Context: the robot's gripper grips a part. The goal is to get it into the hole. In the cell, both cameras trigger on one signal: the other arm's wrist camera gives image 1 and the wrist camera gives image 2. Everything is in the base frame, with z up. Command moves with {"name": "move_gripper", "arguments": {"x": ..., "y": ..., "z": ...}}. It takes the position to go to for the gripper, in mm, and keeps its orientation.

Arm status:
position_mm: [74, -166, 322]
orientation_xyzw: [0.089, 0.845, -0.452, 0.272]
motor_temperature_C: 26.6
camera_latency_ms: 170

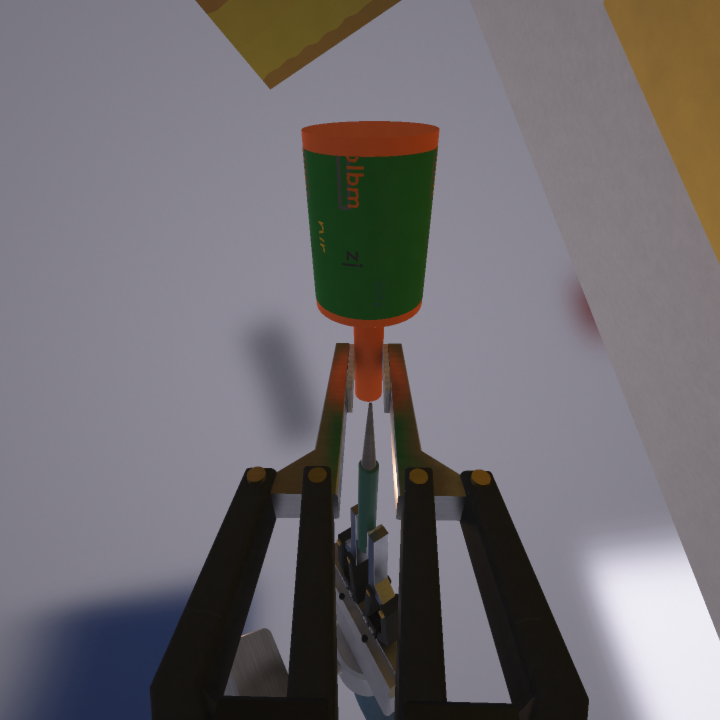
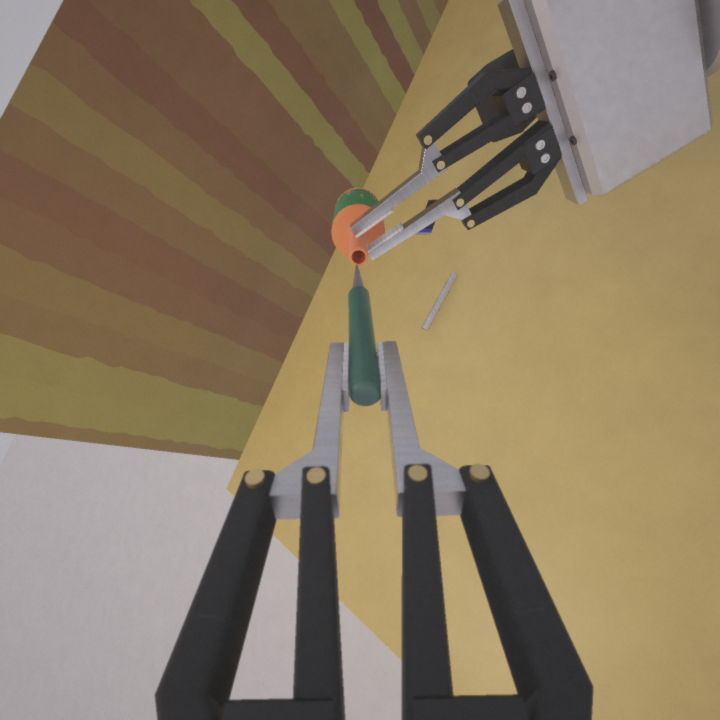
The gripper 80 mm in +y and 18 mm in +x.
{"name": "move_gripper", "arguments": {"x": 92, "y": -86, "z": 322}}
